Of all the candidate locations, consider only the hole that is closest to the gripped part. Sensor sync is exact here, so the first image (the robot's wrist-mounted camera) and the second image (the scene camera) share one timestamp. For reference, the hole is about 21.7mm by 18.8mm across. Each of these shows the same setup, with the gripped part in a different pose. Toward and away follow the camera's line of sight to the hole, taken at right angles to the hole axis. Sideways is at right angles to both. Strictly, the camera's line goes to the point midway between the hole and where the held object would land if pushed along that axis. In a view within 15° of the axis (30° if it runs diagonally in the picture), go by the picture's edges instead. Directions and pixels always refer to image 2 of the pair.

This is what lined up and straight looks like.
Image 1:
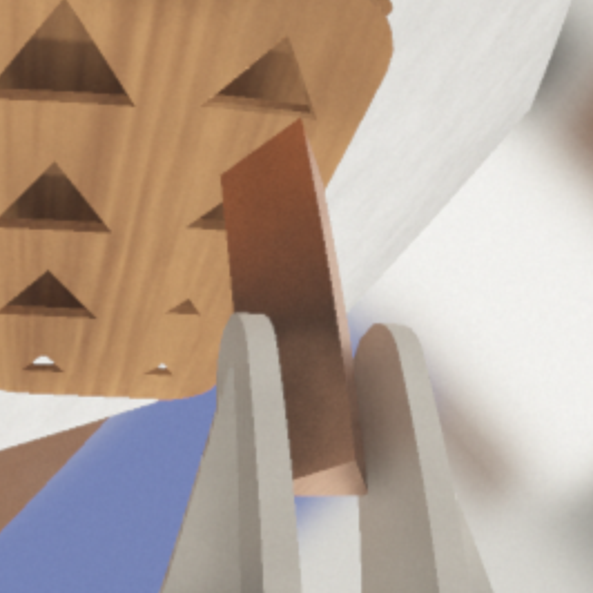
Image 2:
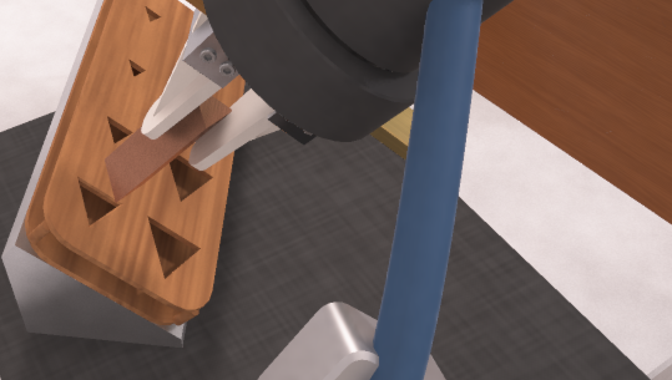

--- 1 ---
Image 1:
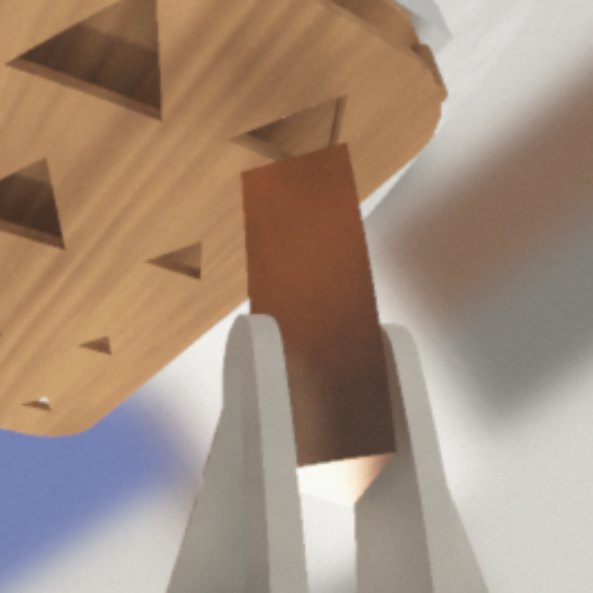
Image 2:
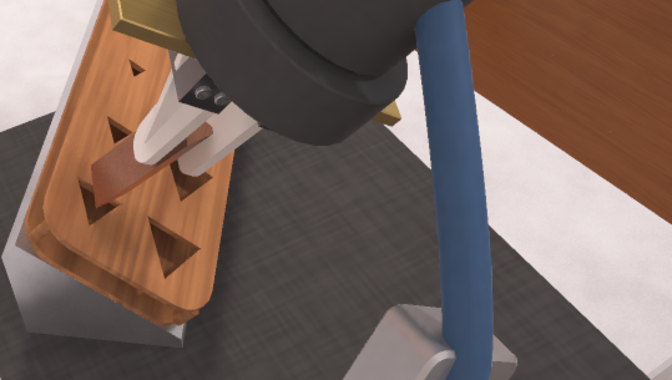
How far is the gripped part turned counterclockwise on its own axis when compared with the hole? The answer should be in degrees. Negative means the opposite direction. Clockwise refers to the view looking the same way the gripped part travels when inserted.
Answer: -5

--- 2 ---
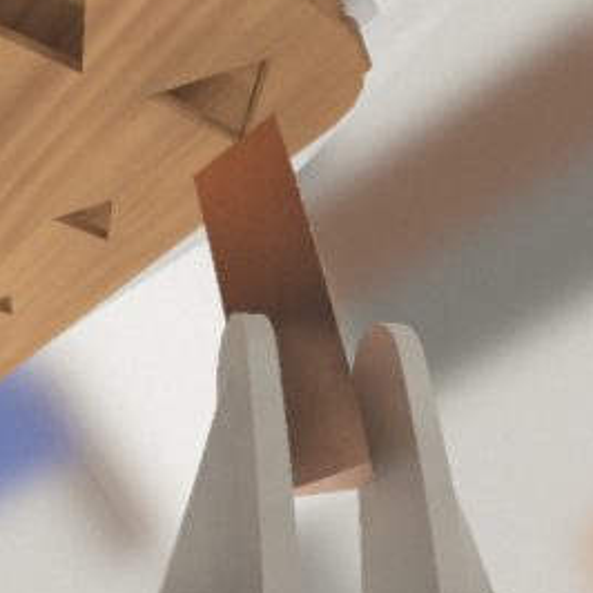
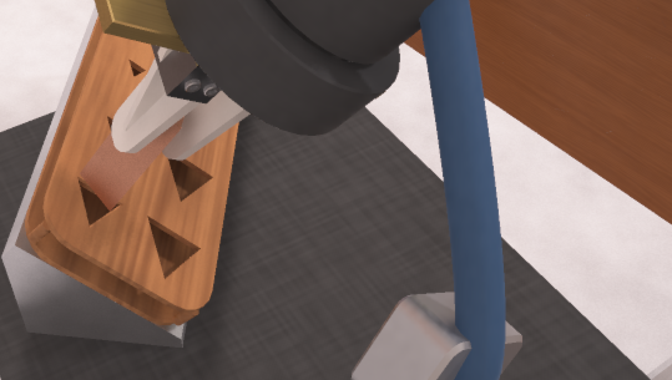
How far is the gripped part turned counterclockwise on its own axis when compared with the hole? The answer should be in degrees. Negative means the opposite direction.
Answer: 27
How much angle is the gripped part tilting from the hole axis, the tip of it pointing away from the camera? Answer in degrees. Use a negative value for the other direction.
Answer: 4

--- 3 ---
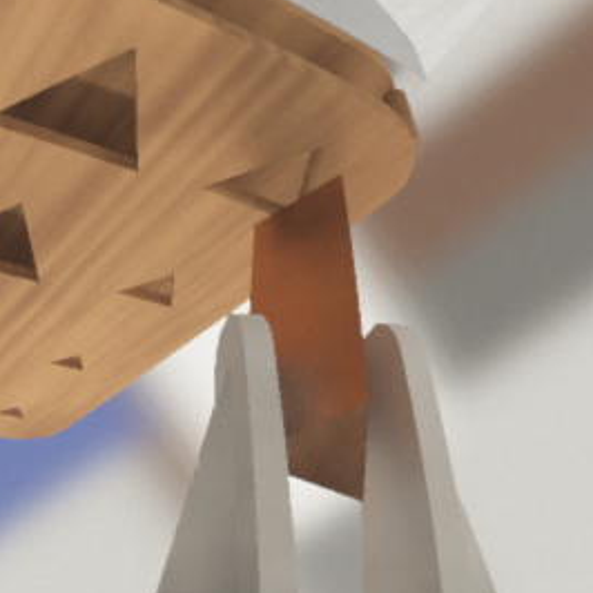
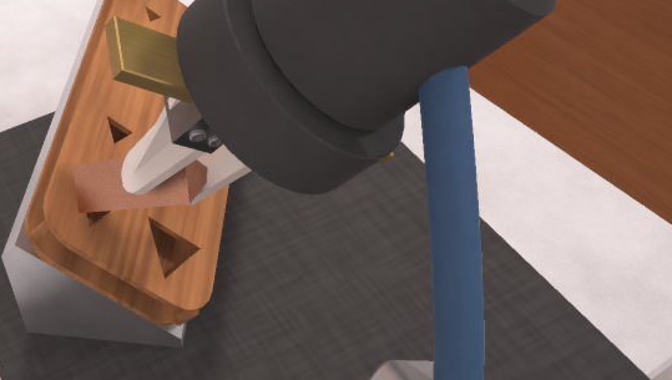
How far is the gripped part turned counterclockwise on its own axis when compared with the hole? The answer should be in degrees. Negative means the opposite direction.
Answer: 13
